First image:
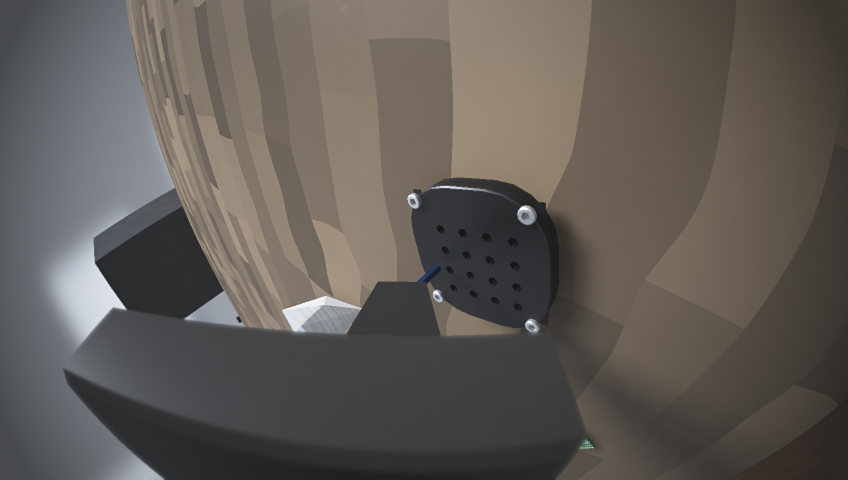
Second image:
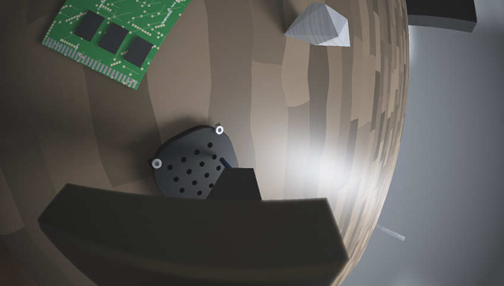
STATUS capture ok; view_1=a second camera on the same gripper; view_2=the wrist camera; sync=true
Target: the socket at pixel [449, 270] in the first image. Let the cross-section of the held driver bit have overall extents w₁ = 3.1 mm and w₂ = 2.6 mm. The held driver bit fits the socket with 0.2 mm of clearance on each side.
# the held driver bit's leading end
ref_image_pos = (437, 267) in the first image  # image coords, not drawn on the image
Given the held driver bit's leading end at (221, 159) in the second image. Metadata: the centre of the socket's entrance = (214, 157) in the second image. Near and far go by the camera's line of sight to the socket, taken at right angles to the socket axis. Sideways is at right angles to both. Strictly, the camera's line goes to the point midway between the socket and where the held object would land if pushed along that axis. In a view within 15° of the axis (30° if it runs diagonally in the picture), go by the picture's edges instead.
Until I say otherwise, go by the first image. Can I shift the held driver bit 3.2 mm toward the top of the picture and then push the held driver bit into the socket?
No. That move goes the wrong way. Swing the held driver bit's tail end 10° further from the camera, pivoting on its leading end. Twist it 10° anticlockwise, as seen from its tail end. Shift the held driver bit 3.2 mm toward the bottom of the picture. Then push it straight in.
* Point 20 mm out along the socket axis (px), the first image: (411, 306)
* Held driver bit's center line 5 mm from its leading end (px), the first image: (430, 275)
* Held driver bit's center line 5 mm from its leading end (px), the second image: (225, 163)
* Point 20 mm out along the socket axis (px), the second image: (234, 169)
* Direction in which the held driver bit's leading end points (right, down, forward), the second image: [-0.53, -0.41, 0.74]
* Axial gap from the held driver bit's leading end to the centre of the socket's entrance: 2.7 mm
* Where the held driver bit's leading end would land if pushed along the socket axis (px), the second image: (219, 157)
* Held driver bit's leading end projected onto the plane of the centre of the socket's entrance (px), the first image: (442, 263)
